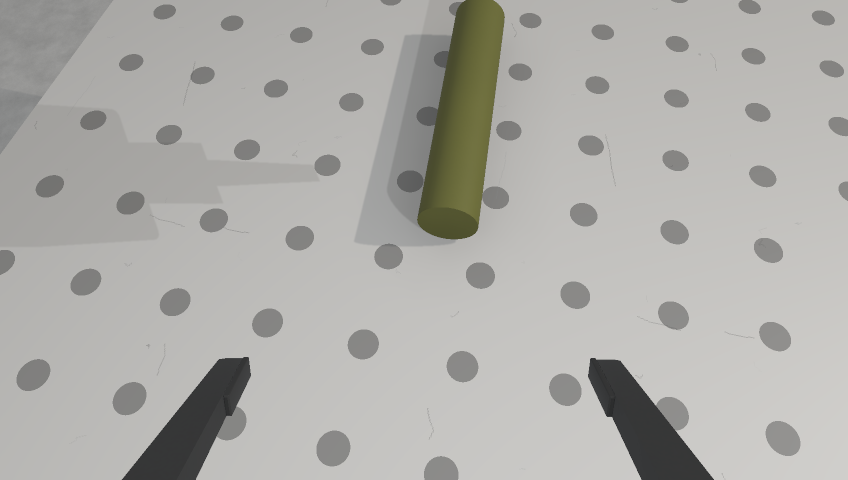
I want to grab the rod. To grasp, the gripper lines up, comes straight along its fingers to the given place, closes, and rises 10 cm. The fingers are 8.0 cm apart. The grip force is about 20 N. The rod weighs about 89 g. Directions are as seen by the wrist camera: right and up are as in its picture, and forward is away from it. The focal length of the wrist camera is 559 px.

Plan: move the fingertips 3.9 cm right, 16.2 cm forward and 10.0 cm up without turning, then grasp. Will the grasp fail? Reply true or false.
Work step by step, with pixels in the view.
Open fingertips: (420, 107) and (572, 108)
Their height above the table: 2.1 cm
Way in: clear.
The fingers overlap it by 1.7 cm from their tips.
Width at the pads: 2.7 cm
Once gripped, the pads press on it about 20° from head-on.
Weight: about 89 g
Center of mass: (465, 109)
The pads can hold that.
Answer: false

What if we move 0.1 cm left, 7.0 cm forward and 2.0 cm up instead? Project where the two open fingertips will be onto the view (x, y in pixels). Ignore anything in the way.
(307, 268) and (528, 269)

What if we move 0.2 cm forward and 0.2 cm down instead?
(252, 372) and (586, 373)

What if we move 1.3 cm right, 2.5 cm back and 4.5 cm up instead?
(276, 159) and (693, 162)

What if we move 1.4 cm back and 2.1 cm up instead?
(230, 282) and (607, 283)
